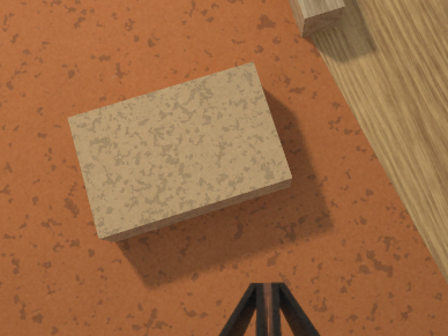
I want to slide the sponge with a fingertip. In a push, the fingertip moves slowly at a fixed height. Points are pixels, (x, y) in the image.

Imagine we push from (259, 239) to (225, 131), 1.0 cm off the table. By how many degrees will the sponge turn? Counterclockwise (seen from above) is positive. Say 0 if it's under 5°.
30
